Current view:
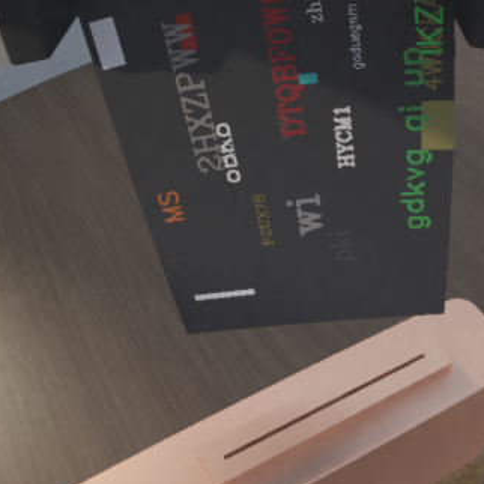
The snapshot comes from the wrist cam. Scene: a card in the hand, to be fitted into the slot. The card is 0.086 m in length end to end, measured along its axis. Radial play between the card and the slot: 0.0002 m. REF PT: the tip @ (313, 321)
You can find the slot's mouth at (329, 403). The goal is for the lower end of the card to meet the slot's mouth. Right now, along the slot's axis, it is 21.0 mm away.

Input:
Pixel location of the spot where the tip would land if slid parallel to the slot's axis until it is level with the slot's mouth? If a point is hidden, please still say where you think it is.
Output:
(317, 380)

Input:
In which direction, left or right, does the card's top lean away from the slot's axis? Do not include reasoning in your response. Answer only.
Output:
Left

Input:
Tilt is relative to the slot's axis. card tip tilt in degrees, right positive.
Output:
4

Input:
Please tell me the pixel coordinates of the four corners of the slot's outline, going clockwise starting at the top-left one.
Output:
(227, 453), (419, 355), (422, 358), (229, 457)

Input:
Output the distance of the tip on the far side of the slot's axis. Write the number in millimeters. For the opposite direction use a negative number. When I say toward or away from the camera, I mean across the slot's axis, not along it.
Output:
6.7

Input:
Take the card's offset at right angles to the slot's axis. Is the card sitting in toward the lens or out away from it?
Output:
out

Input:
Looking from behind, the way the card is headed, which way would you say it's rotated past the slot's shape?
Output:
Clockwise.

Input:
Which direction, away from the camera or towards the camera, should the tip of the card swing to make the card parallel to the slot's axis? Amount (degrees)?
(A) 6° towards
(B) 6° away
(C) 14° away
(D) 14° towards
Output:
B

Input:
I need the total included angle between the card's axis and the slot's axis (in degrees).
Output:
7°
